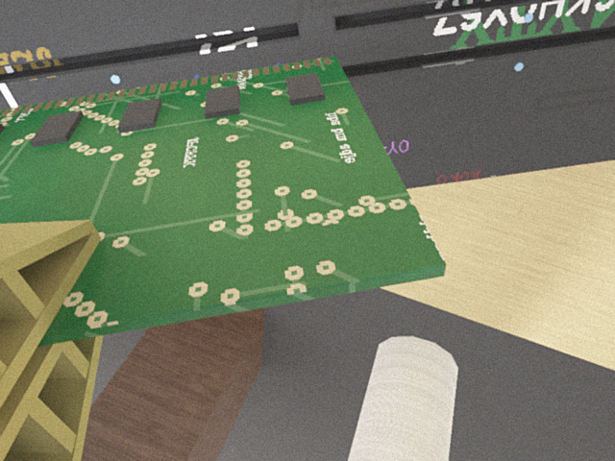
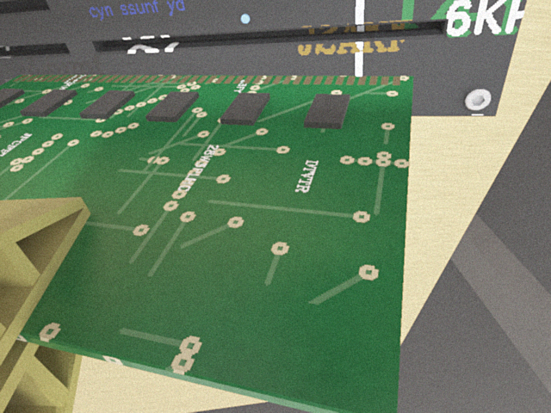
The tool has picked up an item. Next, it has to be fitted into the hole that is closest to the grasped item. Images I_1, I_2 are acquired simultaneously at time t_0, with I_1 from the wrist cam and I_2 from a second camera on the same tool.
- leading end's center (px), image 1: (108, 96)
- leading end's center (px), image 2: (187, 78)
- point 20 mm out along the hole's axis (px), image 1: (79, 92)
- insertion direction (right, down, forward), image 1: [-0.07, -0.64, 0.76]
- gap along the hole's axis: 2.39 cm
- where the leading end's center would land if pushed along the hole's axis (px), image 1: (136, 55)
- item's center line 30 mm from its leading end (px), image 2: (106, 157)
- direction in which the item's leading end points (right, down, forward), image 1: [-0.13, -0.64, 0.76]
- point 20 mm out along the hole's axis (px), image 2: (224, 71)
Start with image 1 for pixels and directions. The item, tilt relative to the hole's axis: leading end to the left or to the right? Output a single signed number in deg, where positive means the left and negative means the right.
3.3
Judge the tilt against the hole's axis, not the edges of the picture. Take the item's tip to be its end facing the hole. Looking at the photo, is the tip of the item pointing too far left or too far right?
It's pointing too far left.
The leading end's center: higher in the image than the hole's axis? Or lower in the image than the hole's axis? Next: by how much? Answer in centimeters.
higher, 0.07 cm
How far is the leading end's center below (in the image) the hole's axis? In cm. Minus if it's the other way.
-0.07
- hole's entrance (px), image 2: (248, 39)
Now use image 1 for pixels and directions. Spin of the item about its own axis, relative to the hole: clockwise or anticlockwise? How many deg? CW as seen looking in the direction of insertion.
clockwise, 0.5°
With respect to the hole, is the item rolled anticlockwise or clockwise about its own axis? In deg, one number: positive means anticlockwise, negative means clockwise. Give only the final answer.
-0.5
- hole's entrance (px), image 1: (107, 58)
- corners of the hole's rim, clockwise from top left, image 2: (93, 42), (441, 21), (439, 35), (98, 52)
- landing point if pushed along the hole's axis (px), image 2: (223, 39)
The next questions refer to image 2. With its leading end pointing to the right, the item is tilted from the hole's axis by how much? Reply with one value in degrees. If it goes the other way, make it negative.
3.3
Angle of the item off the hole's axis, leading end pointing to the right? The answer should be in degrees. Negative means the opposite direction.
3.3
